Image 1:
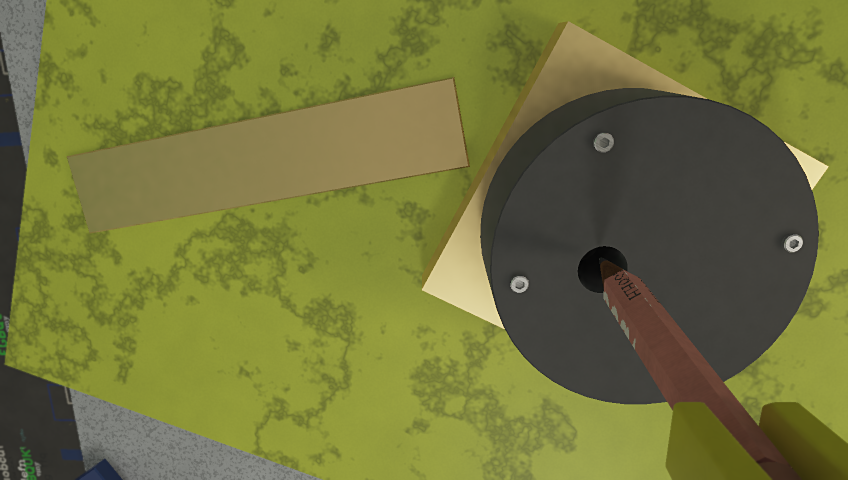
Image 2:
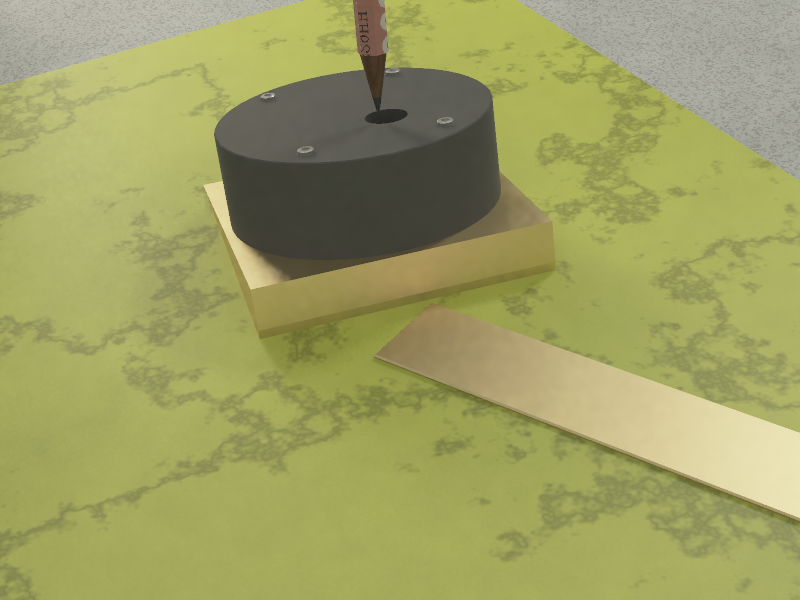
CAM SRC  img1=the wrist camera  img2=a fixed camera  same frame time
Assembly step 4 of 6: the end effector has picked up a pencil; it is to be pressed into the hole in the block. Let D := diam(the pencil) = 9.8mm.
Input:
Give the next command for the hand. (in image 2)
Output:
Swing the pencil's back end 3 degrees left, pivoting on its leading end. Shift the pencil 2.2 mm right and 4.2 mm away from the camera. Then push it straight in.
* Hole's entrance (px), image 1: (602, 269)
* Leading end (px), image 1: (600, 258)
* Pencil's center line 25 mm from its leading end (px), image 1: (630, 300)
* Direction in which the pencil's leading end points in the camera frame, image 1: [0.00, -0.35, 0.94]
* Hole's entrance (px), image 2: (386, 116)
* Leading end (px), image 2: (378, 110)
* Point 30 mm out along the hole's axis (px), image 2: (373, 22)
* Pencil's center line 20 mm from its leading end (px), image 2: (372, 47)
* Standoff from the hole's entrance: 3.5 mm
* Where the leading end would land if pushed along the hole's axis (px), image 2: (379, 121)
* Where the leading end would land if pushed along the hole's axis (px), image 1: (597, 254)
